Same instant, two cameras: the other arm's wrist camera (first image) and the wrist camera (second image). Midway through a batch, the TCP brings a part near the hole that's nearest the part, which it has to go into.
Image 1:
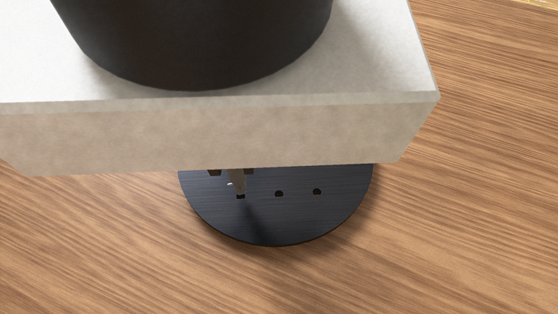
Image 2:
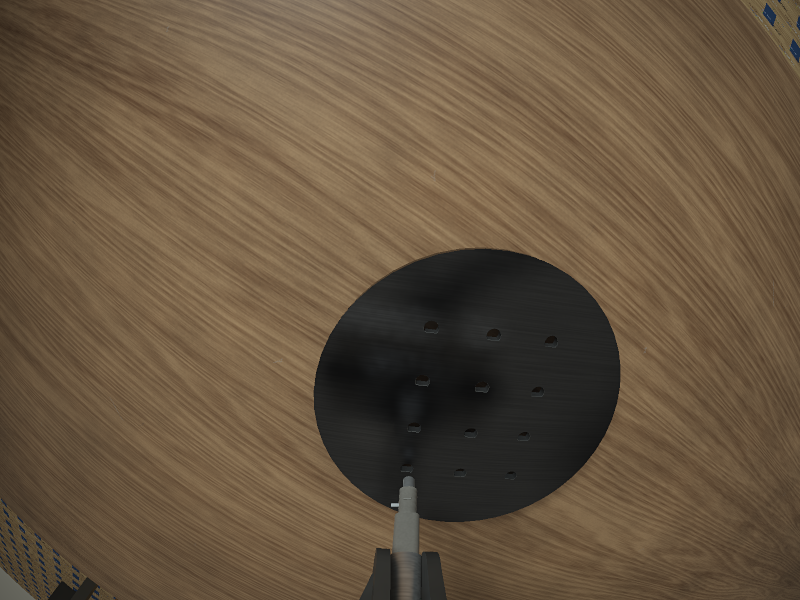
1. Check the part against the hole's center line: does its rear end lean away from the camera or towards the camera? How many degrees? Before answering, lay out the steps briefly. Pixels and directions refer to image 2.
Tip at (408, 479)
30 mm back along its center line: (405, 547)
If it were straight, that would be at (407, 543)
The difference has a component of 4.6 px away from the camera
At about 2.0 px/mm, that's 4.6 / 2.0 = 2.3 mm
Its rear end leans asin(2.3 / 30) = 4° that way, so its tip points towards the camera
So: 4 degrees away

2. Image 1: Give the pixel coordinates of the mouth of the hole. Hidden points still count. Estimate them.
(240, 196)

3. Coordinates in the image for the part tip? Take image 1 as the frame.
(241, 192)

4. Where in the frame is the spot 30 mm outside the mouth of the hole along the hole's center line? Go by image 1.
(234, 165)

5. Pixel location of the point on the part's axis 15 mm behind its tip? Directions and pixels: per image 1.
(238, 179)

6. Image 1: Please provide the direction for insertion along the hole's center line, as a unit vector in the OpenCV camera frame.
[0.00, 0.55, 0.84]

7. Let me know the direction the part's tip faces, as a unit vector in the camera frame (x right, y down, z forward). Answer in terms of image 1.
[0.00, 0.48, 0.88]

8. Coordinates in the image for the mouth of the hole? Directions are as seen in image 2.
(406, 468)

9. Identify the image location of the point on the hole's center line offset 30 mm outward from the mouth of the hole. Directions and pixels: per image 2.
(405, 528)

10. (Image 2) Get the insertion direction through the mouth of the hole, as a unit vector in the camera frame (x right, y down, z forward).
[0.04, -0.25, 0.97]

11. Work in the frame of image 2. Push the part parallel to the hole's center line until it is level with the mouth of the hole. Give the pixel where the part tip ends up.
(408, 470)

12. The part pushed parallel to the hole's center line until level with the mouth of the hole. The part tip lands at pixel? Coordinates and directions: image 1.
(242, 197)

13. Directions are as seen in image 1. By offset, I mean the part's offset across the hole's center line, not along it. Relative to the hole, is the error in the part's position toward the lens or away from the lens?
Toward the lens

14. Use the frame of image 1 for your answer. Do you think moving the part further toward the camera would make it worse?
Yes
